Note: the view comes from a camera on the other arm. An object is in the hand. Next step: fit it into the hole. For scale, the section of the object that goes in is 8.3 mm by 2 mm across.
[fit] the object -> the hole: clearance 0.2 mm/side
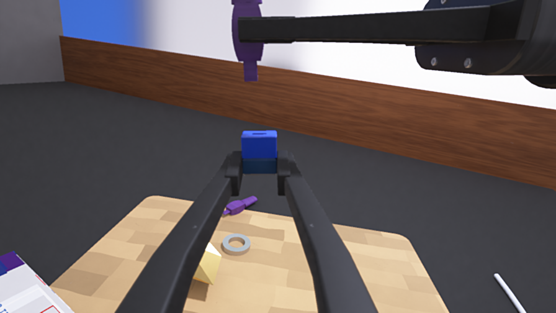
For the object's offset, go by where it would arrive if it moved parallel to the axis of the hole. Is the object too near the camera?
No

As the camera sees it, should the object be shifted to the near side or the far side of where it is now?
the near side

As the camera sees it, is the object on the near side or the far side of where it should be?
the far side

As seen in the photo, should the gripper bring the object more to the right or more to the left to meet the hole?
It should bring it more to the right.

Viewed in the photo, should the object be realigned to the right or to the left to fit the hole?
Right
